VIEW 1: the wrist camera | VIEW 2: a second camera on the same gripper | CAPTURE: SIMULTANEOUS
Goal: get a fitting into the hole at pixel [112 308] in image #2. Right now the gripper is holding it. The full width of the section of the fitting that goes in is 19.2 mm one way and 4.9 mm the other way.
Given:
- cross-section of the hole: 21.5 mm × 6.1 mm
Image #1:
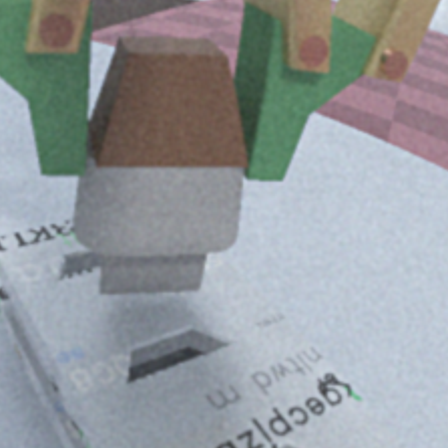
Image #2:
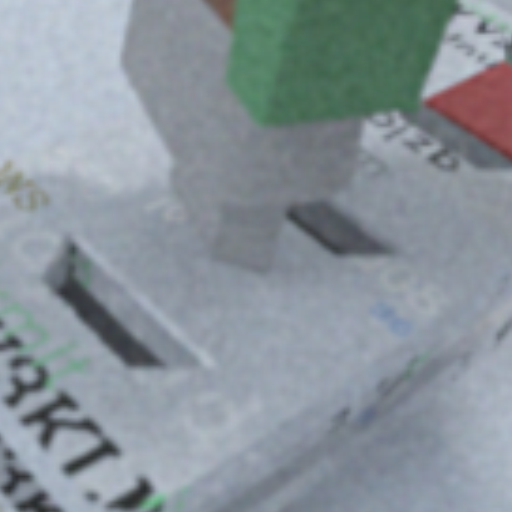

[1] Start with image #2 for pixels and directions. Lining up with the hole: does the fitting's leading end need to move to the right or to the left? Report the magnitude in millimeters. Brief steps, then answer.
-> Leading end at [210, 217], hole at [112, 308]
Gap along the axis ≈ 3.0 mm
Pushed straight in, it lands at [205, 239]
Its miss has a component of 80.6 px to the right
Scale that way ≈ 9.96 px/mm
Offset = 80.6 / 9.96 = 8.1 mm
So: 8.1 mm left
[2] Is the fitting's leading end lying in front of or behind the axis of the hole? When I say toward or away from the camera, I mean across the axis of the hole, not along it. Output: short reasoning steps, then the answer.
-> Image #2: leading end at [210, 217], hole at [112, 308]
Image #1: leading end at [147, 285], hole at [100, 257]
Let g be the gap along the axis, d the offset away from image #2's camera, and s the offset to the right in image #2
s ≈ 8.1 mm
In image #2 it looks 10.5 mm out along the axis: 0.71 g + 0.7 d - 0.04 s = 10.5
In image #1 it looks -4.4 mm out along the axis: 0.8 g - 0.17 d - 0.58 s = -4.4
Solving: g = 3.0 mm, d = 12.4 mm
So: Behind
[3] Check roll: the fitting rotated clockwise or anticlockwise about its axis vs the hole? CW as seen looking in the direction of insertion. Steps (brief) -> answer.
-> Across its leading end, its midline runs from [189, 220] to [230, 214]
Matched to the hole, that would run from [193, 225] to [226, 209]
So it's rolled about 21° clockwise
So: Clockwise
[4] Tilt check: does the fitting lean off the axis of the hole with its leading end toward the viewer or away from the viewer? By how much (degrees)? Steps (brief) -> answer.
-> If it were straight, the fitting would be seen about 51° from end-on
It's seen about 51° from end-on
Its back end leans 51 - 51 = 0°
So: 0 deg
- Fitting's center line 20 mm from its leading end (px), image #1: [159, 193]
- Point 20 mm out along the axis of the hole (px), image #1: [106, 172]
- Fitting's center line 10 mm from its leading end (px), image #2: [226, 139]
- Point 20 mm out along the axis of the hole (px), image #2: [133, 138]
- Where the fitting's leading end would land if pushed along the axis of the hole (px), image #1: [146, 297]
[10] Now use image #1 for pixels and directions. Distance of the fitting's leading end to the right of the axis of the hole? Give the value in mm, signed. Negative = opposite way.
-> +10.1
